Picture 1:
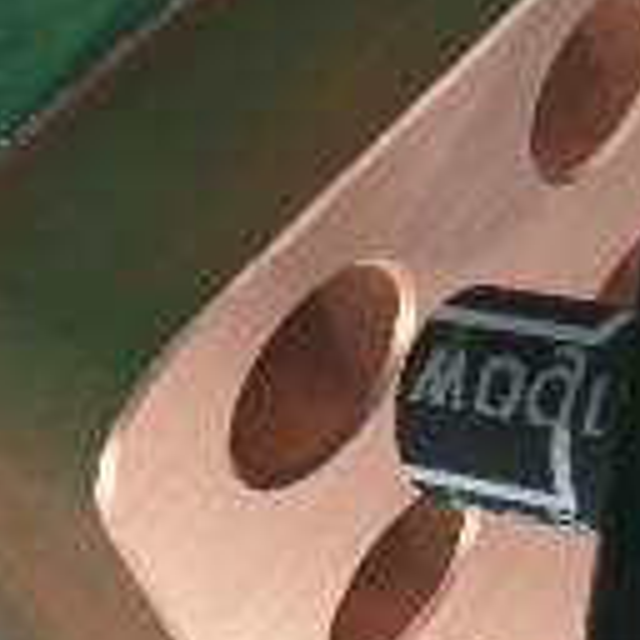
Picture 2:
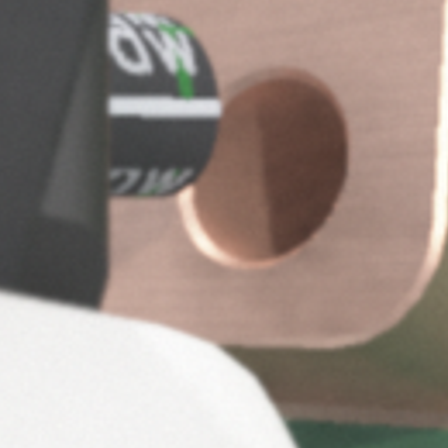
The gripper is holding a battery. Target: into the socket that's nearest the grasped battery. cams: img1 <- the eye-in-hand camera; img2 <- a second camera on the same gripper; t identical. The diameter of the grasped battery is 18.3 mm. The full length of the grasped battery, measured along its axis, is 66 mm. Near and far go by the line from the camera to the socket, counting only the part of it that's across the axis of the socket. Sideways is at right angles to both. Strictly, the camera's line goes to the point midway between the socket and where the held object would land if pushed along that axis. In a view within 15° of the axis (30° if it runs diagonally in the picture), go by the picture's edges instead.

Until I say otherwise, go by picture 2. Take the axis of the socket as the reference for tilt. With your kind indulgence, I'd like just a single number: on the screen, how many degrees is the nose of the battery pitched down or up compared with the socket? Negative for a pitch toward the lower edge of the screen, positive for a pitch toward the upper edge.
+21°

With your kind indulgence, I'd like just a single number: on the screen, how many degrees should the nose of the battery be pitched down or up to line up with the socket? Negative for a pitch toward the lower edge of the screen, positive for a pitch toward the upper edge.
-21°

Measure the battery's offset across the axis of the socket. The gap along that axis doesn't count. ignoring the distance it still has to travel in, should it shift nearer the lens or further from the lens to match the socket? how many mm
nearer the lens, 6.9 mm

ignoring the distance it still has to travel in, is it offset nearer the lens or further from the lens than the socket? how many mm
further from the lens, 6.9 mm

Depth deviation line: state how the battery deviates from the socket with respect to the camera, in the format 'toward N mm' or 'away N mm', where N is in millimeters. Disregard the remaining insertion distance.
away 6.9 mm
